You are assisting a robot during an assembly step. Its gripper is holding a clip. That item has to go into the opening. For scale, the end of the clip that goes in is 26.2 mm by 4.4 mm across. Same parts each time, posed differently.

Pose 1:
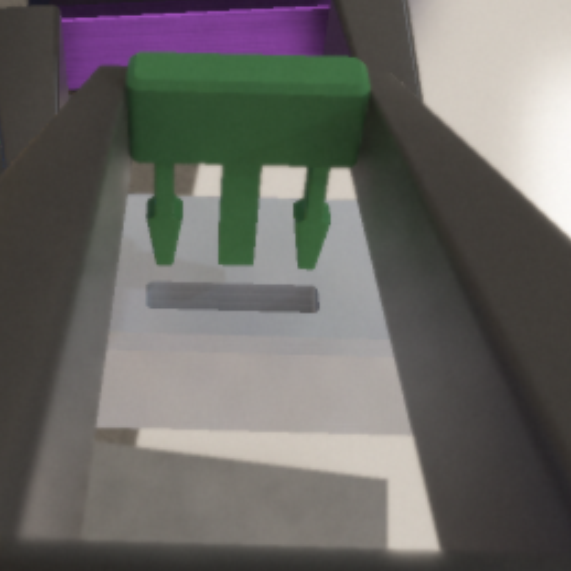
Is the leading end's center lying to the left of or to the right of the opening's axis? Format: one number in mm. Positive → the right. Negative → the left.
0.0
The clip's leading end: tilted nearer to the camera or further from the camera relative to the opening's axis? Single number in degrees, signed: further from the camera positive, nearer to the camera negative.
0.0
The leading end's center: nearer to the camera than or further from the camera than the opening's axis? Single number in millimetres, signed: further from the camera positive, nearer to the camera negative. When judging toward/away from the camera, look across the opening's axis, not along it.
0.0
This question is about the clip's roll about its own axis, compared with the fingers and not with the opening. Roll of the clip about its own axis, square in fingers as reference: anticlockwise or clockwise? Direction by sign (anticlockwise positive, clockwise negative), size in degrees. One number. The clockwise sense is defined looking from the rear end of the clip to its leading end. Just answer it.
0.0

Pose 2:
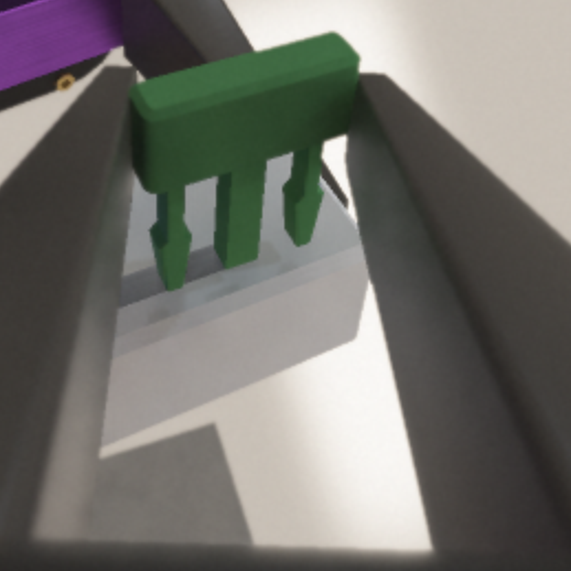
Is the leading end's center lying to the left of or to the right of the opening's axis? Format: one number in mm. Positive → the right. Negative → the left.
+9.4
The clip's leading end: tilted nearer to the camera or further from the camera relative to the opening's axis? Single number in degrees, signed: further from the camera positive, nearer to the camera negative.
0.0
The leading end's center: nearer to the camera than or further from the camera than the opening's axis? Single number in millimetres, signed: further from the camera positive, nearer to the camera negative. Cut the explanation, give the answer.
+1.1
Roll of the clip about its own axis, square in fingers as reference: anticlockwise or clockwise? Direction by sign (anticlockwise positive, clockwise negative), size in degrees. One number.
+24.6

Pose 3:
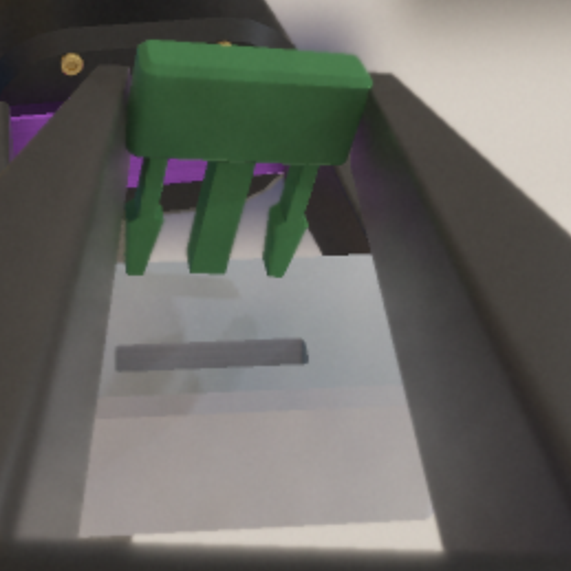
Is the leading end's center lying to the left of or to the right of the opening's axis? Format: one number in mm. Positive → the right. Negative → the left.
-1.0
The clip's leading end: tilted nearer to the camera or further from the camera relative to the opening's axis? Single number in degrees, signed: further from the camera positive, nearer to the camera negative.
+7.0
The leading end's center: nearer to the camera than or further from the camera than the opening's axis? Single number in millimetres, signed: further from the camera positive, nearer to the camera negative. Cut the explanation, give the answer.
+10.6
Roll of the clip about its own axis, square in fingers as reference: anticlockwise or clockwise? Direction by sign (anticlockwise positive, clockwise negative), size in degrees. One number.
+9.7

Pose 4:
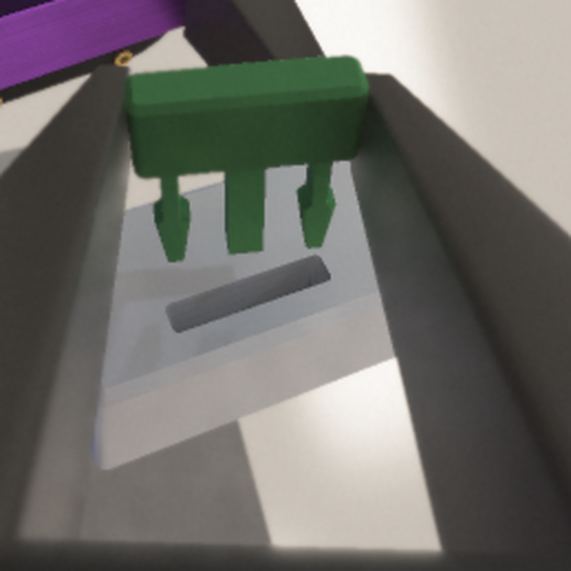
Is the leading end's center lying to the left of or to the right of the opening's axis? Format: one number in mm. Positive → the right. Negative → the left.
-2.2
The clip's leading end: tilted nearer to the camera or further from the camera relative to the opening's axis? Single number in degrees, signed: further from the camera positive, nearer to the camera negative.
+1.9
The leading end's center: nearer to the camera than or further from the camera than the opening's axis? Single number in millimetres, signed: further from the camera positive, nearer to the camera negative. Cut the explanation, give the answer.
+3.1
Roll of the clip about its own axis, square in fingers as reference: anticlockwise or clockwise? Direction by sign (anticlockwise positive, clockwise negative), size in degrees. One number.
+6.5

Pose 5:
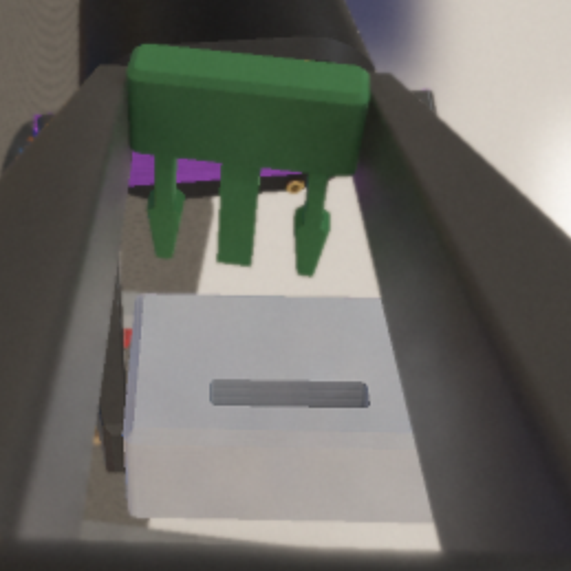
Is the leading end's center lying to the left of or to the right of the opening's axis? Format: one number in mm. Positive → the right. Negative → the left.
-10.0
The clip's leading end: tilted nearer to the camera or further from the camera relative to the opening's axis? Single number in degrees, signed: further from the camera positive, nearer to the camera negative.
+3.9
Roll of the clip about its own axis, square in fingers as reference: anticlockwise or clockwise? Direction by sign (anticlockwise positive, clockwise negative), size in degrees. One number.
-7.2
